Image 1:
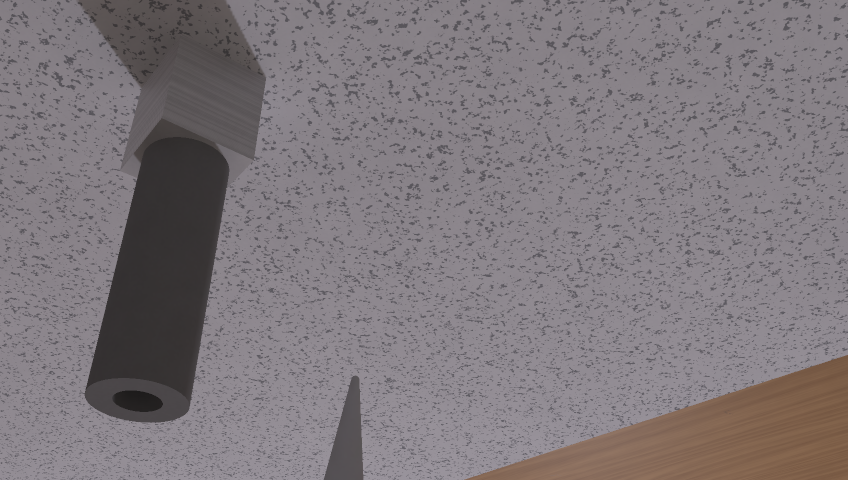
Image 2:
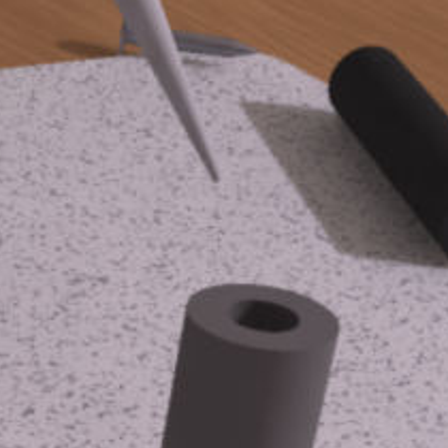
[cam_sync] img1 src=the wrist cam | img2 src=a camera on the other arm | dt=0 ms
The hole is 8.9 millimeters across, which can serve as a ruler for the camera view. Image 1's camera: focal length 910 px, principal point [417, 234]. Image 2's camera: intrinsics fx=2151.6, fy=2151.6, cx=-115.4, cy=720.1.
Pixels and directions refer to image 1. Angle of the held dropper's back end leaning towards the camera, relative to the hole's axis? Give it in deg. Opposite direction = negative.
33.1
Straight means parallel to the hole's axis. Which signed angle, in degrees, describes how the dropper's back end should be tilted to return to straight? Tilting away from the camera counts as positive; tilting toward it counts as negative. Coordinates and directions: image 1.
+33.1°
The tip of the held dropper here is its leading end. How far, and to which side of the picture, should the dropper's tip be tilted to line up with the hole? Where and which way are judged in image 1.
5.8° to the left
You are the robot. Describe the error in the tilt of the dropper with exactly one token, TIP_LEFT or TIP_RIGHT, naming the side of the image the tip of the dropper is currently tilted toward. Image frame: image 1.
TIP_RIGHT
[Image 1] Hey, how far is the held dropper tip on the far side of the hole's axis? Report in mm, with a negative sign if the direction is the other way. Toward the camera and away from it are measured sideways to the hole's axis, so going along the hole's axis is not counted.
-19
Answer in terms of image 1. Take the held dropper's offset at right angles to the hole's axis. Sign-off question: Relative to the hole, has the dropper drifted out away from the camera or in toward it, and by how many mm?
In toward the camera, 19 mm
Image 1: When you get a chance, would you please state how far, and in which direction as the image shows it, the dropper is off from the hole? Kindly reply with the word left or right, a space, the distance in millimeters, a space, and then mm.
right 37 mm
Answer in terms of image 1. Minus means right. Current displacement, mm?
-37 mm
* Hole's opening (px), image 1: [137, 401]
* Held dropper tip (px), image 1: [355, 379]
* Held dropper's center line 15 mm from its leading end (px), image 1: [349, 427]
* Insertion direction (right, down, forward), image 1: [0.01, -0.81, 0.59]
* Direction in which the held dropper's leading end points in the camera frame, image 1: [-0.01, -0.35, 0.94]
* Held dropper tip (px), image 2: [218, 180]
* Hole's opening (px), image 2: [262, 316]
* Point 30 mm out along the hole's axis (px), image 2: [312, 68]
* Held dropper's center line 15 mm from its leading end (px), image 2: [172, 79]
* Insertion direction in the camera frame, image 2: [-0.08, 0.81, 0.58]
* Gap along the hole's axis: 1 mm
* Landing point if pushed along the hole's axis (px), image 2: [217, 184]
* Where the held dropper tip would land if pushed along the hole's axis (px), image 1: [355, 376]
